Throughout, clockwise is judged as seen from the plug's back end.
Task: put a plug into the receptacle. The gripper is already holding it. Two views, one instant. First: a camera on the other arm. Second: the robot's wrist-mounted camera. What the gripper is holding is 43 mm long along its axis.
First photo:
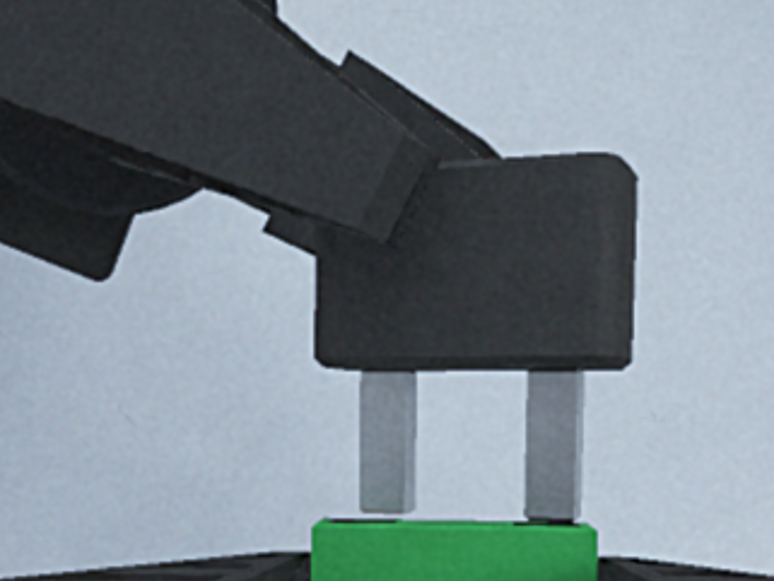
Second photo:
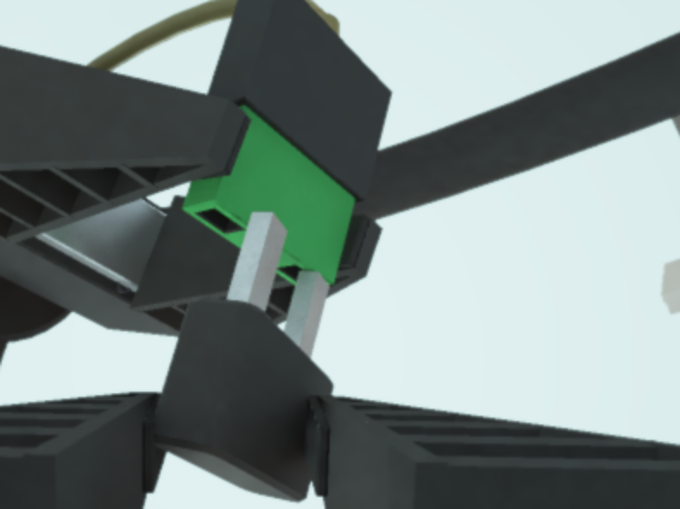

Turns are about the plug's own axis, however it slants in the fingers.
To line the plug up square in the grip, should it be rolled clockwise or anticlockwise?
clockwise

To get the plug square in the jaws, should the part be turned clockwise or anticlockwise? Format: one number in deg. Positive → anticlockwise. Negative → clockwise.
-27
